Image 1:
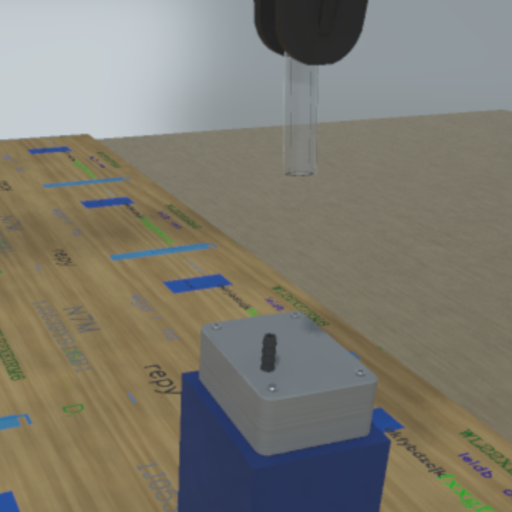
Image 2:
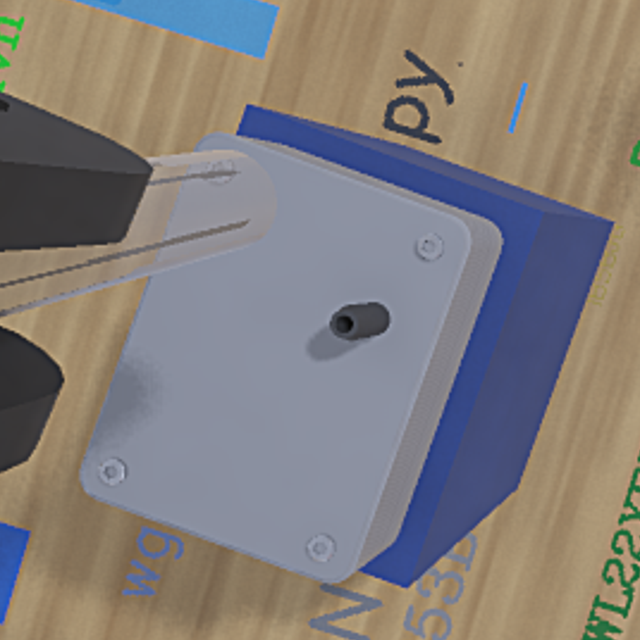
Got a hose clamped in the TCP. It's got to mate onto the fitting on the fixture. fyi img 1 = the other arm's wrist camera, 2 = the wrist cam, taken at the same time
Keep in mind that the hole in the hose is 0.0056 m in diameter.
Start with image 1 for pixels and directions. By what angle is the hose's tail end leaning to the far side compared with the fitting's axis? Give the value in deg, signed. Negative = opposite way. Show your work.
If it were straight, the hose would be seen about 75° from end-on
It's seen about 81° from end-on
Its tail end leans 81 - 75 = 6° to the far side, so its leading end points to the near side
Answer: 6
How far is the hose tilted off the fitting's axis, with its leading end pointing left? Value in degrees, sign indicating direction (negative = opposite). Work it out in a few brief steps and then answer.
Leading end at [299, 173]
20 mm back along its center line: [300, 101]
If it were straight, that would be at [306, 102]
The difference has a component of 5.3 px left
At about 3.62 px/mm, that's 5.3 / 3.62 = 1.5 mm
Its tail end leans asin(1.5 / 20) = 4° that way, so its leading end points right
Answer: -4
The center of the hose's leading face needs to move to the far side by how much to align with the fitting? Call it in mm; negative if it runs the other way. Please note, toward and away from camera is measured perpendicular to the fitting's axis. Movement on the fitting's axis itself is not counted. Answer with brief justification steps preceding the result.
Image 1: leading end at [299, 173], fitting at [270, 335]
Image 2: leading end at [228, 199], fitting at [344, 324]
Let g be the gap along the axis, d the offset away from image 1's camera, and s the offset to the right in image 1
s ≈ 4.7 mm
In image 1 it looks 47.1 mm out along the axis: 0.9 g + 0.44 d = 47.1
In image 2 it looks 8.1 mm out along the axis: 0.33 g + 0.81 d + 0.49 s = 8.1
Solving: g = 61.0 mm, d = -17.7 mm
Answer: 17.7
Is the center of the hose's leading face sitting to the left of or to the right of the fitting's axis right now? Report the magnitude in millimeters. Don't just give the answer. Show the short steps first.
Leading end at [299, 173], fitting at [270, 335]
Gap along the axis ≈ 61.5 mm
Pushed straight on, it lands at [282, 361]
Its miss has a component of 14.3 px right
Scale that way ≈ 3.04 px/mm
Offset = 14.3 / 3.04 = 4.7 mm
Answer: right, 4.7 mm
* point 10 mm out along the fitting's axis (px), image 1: [272, 309]
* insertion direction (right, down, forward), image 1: [-0.03, 0.89, 0.45]
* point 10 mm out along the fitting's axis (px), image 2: [318, 328]
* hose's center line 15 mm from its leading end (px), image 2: [143, 216]
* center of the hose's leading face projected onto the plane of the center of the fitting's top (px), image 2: [416, 215]
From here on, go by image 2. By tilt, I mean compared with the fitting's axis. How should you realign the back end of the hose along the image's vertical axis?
Tilt it up
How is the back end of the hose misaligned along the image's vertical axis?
Tilted down
